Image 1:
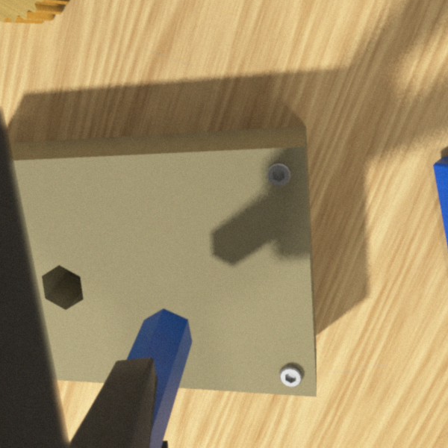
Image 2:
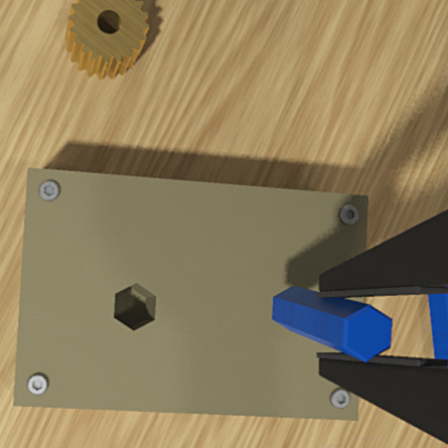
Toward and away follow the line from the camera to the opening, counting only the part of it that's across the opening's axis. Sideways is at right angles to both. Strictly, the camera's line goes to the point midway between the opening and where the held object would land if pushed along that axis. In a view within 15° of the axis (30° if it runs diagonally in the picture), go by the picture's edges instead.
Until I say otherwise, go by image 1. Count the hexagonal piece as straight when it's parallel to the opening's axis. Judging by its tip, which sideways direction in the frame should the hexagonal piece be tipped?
Right

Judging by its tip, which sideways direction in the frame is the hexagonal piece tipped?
Left

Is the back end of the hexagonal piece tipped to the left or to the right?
right

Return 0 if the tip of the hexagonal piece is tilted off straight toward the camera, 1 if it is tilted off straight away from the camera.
0

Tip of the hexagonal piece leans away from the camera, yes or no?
No

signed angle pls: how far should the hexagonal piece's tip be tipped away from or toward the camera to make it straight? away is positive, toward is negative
+6°

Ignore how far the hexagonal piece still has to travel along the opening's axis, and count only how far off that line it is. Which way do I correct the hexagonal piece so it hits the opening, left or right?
left

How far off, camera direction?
22.0 mm too close to the camera.

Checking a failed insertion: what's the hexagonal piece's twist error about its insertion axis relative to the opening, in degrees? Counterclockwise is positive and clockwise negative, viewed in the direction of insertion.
3°
